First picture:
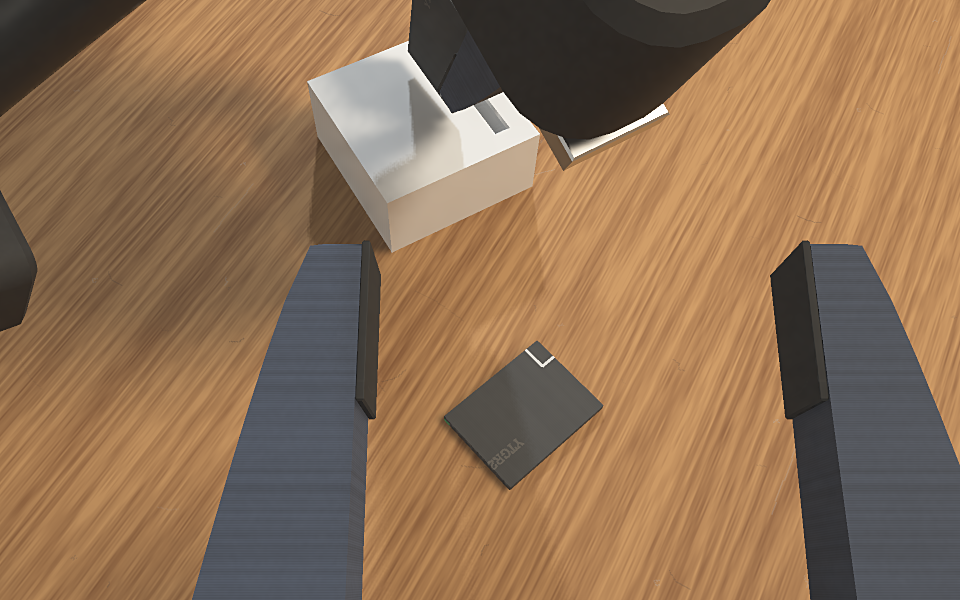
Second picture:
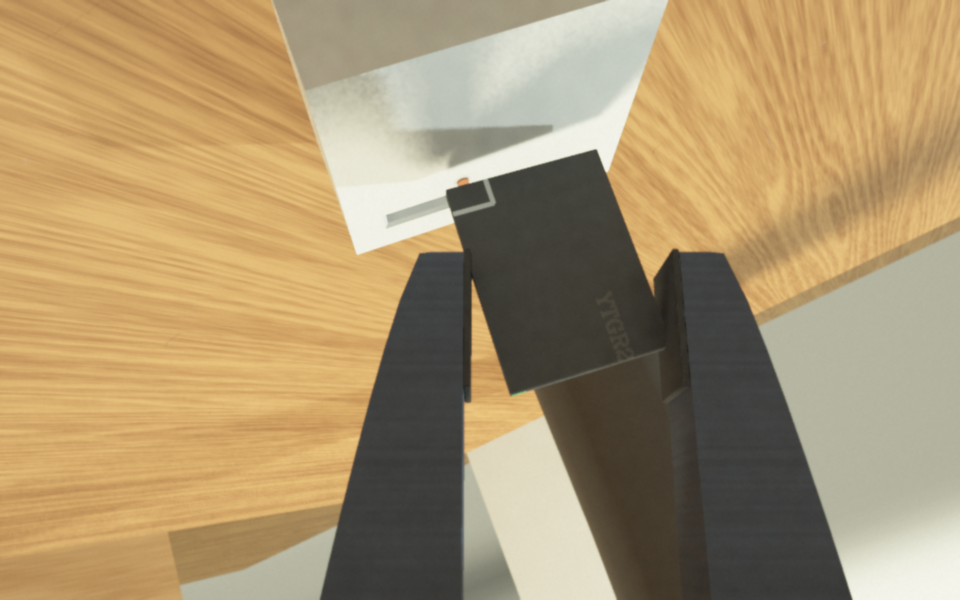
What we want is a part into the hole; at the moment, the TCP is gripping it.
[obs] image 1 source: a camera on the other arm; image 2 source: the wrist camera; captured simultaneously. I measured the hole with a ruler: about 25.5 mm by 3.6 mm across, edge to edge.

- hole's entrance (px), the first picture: (476, 97)
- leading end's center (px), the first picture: (432, 81)
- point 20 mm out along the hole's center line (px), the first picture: (479, 43)
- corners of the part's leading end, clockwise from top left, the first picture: (407, 51), (414, 49), (459, 111), (452, 114)
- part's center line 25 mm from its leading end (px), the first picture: (441, 10)
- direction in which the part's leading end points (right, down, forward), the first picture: [-0.13, 0.48, 0.87]
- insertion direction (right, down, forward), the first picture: [-0.04, 0.49, 0.87]
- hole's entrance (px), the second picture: (462, 196)
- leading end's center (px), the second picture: (521, 171)
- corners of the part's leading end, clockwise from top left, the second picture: (444, 189), (596, 147), (594, 154), (444, 194)
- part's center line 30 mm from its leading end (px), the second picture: (587, 357)
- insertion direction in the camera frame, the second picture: [-0.36, -0.88, 0.32]
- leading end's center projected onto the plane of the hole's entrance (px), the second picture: (512, 152)
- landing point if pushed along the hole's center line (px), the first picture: (433, 90)
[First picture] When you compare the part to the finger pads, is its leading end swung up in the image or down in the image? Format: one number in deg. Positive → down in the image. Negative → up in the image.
17
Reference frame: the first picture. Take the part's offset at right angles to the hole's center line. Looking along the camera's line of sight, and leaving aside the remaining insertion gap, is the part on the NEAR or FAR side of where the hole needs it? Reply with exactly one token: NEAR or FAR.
FAR
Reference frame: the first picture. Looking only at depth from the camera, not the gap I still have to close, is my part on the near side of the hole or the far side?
It's on the far side.
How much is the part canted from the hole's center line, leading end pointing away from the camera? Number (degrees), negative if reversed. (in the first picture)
0
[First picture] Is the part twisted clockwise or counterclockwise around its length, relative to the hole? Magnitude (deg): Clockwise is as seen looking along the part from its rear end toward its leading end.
counterclockwise, 1°
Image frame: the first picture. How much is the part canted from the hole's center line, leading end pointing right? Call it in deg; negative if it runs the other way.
-6
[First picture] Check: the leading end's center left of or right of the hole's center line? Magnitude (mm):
left, 11.9 mm
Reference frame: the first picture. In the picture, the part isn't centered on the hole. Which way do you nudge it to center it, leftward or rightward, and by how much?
Rightward, 11.9 mm
